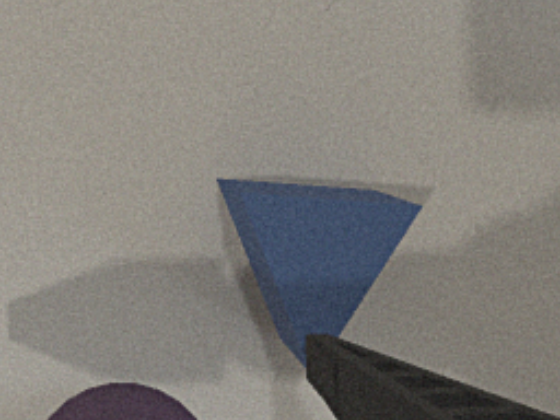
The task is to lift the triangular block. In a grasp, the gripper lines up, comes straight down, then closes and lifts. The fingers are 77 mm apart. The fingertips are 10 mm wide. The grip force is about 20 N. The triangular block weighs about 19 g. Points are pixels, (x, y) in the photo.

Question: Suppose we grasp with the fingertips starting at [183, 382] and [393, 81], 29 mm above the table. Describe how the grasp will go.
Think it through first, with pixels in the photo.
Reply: Way in: clear.
Between the pads: nothing. They close 2 mm short of it.
Answer: The fingers miss it, and close on air.
